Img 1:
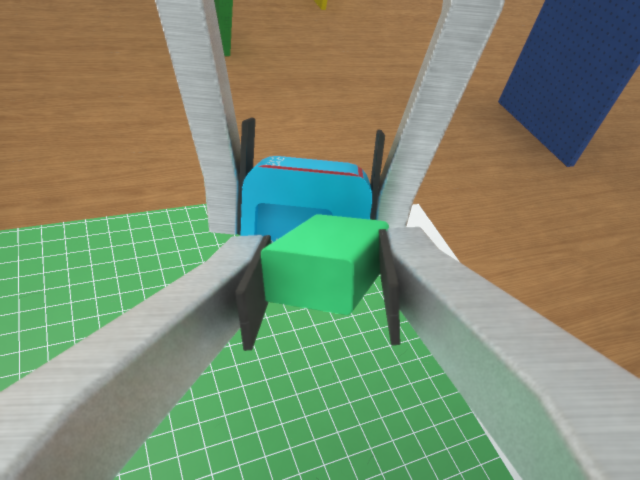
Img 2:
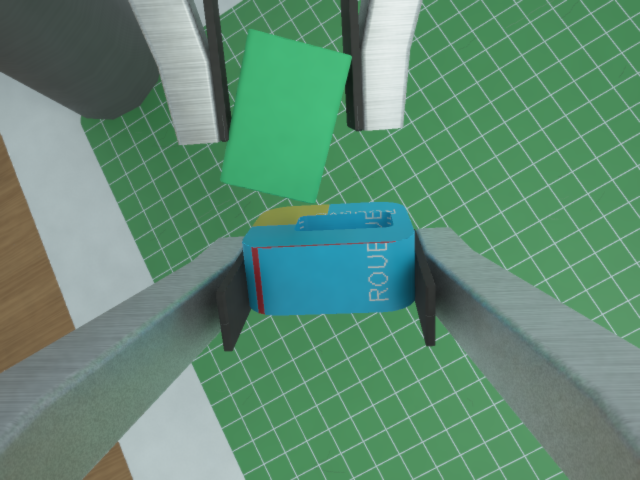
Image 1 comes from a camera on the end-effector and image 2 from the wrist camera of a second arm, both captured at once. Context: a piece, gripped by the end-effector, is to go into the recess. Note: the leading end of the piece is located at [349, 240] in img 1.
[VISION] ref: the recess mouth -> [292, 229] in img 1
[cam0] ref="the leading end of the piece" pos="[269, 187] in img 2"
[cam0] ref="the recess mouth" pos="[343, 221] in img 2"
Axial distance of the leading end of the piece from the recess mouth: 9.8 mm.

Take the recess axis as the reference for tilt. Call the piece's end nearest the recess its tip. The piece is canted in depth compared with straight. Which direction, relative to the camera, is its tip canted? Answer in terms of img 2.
Away from the camera
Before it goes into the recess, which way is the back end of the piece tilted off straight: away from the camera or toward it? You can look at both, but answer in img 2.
The back end is tilted 1.8° toward the camera.
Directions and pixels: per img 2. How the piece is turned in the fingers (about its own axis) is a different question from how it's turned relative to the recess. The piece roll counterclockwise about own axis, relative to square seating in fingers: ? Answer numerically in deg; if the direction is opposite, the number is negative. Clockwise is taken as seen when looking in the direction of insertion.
-4.6
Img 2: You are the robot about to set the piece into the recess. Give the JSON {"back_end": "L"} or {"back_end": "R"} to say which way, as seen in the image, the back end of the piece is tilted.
{"back_end": "R"}
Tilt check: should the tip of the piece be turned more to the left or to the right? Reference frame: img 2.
right
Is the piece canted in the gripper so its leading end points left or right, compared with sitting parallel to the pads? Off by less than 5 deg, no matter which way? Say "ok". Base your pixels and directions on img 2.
Left
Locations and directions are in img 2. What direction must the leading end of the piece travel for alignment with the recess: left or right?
Right
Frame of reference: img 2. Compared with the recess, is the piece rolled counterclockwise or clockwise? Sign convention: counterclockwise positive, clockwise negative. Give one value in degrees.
5.0
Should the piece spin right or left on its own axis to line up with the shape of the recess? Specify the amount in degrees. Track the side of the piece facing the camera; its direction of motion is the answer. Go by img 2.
5.0 deg left
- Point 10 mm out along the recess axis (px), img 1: [289, 239]
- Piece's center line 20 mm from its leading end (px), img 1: [325, 262]
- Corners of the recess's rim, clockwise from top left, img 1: [255, 202], [333, 209], [329, 255], [253, 247]
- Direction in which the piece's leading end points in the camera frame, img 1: [0.36, -0.28, 0.89]
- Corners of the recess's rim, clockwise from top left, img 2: [299, 216], [390, 211], [394, 226], [292, 231]
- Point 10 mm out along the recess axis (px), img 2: [341, 181]
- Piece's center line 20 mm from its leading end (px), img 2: [287, 105]
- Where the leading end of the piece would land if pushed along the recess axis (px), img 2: [273, 226]
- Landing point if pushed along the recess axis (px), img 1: [349, 229]
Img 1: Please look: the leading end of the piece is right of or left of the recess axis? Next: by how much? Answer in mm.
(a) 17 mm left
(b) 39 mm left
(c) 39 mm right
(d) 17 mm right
d
